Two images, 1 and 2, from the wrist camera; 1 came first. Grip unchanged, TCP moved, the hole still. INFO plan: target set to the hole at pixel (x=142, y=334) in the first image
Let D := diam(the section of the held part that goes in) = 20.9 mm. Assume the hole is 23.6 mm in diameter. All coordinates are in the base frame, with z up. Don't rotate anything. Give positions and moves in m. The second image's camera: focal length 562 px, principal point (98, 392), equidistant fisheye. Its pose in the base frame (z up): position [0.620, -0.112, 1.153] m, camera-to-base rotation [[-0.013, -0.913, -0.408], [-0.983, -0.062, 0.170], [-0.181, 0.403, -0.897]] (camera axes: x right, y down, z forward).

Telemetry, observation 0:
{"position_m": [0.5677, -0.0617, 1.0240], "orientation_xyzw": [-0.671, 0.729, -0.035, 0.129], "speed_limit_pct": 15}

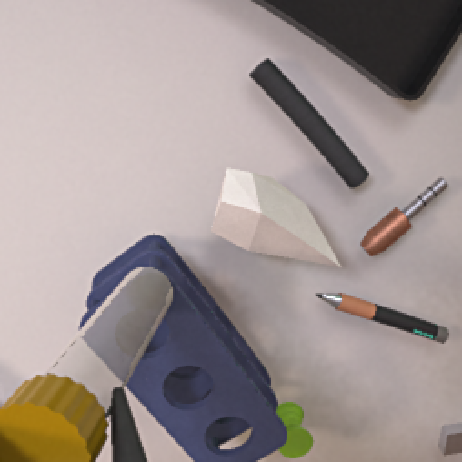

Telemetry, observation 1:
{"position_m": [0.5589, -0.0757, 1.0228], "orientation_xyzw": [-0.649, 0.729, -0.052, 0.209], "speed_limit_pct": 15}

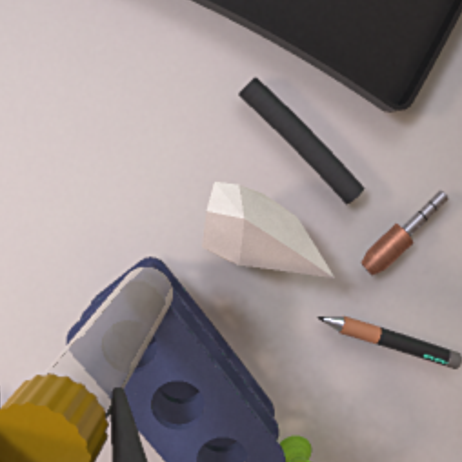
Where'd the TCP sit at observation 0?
[0.5677, -0.0617, 1.0240]
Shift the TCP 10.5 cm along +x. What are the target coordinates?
[0.6639, -0.0757, 1.0228]
